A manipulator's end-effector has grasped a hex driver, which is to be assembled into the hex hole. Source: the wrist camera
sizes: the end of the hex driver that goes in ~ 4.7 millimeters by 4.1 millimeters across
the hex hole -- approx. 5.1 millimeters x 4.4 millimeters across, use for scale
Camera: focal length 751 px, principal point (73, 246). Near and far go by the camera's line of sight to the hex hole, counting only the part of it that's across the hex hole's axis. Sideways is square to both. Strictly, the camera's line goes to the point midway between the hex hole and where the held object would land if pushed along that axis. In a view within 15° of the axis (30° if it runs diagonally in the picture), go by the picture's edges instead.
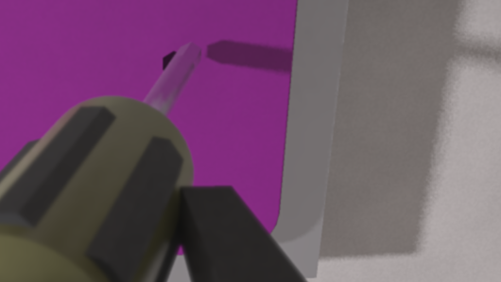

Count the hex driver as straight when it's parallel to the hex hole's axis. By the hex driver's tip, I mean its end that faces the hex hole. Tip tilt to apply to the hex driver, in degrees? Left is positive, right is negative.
+16°
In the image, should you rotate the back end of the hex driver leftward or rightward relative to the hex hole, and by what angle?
Rightward, 16°
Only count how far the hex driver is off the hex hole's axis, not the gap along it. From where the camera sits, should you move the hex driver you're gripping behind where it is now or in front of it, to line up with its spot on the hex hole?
Behind
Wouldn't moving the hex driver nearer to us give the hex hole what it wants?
No
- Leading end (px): (190, 53)
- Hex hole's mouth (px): (173, 63)
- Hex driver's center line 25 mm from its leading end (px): (165, 93)
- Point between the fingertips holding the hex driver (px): (63, 207)
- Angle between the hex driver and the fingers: 18 degrees
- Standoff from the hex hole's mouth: 3.9 mm
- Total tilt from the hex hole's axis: 18 degrees
